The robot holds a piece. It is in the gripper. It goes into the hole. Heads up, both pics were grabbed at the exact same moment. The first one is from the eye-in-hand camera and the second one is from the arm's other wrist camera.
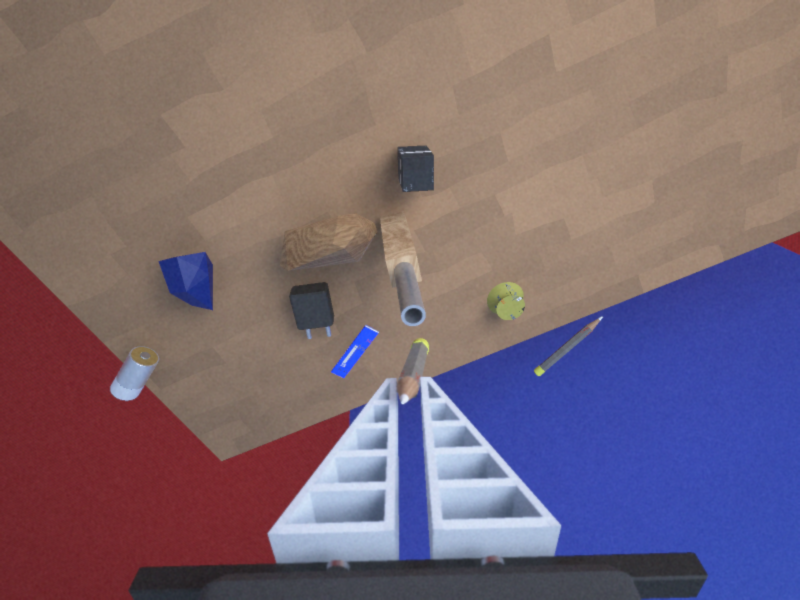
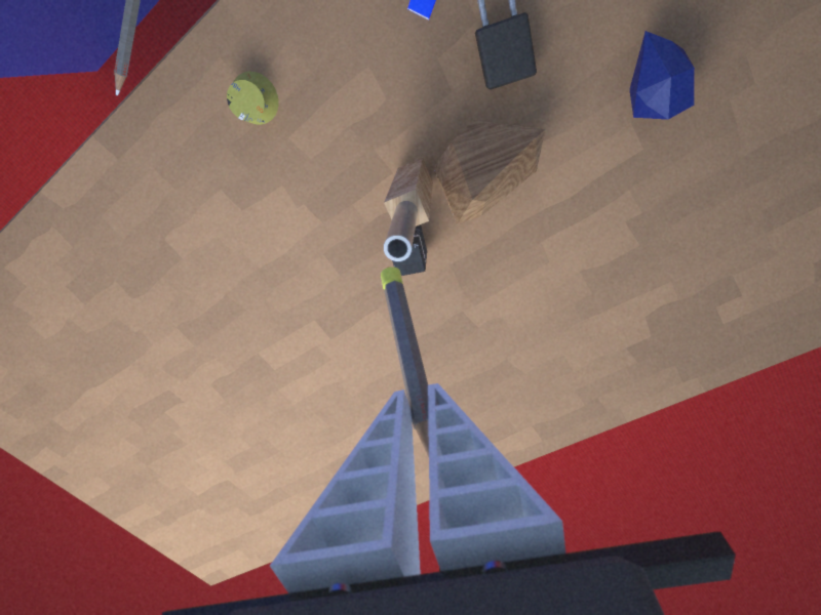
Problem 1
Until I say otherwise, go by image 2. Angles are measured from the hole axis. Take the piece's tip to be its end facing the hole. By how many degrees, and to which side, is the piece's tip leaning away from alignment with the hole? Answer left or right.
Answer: 20 degrees, left

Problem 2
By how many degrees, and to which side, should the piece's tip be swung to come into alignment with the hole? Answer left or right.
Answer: 20 degrees, right

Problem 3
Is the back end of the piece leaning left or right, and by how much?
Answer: Right, 20°

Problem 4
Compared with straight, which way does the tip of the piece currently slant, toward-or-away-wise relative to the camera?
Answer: Toward the camera

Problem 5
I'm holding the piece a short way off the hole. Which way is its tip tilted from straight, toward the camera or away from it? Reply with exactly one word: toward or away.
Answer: toward
